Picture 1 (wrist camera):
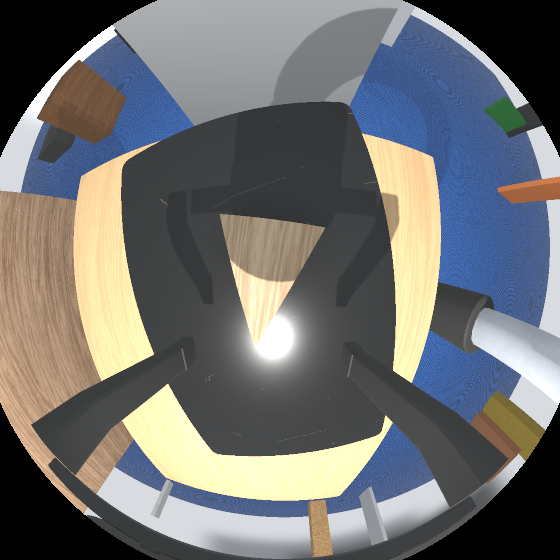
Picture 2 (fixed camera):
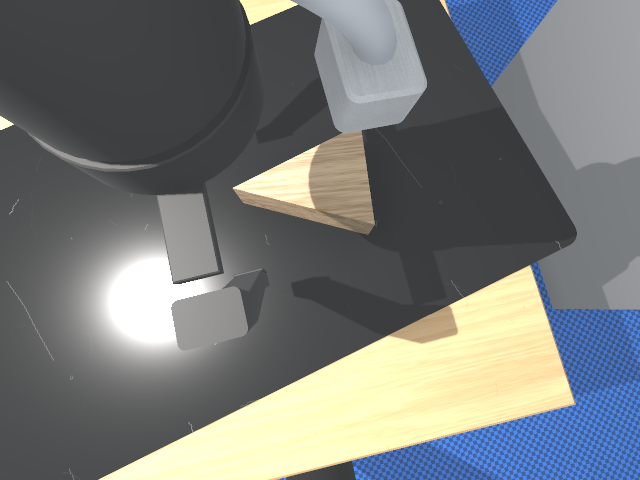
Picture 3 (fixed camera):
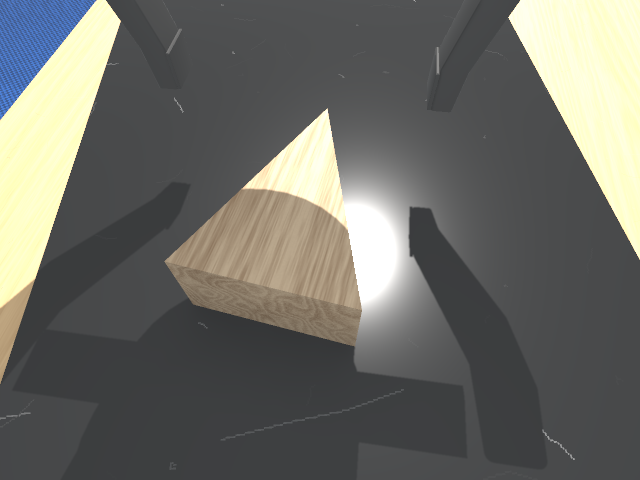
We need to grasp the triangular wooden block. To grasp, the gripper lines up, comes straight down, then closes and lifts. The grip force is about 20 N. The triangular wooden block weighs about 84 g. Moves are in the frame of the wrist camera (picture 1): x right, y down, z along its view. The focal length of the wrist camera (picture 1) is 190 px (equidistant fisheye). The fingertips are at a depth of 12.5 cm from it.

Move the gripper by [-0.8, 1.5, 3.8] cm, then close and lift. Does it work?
No

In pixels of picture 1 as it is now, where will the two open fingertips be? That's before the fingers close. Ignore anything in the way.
[205, 348] and [320, 353]
